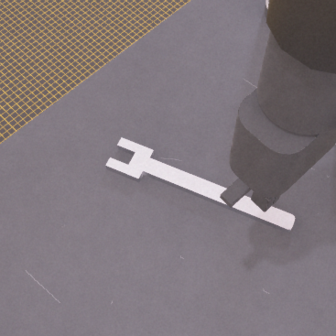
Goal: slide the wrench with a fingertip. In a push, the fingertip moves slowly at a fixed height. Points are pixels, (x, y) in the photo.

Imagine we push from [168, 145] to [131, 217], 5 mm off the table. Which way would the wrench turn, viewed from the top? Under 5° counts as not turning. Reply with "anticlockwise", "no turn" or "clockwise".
anticlockwise
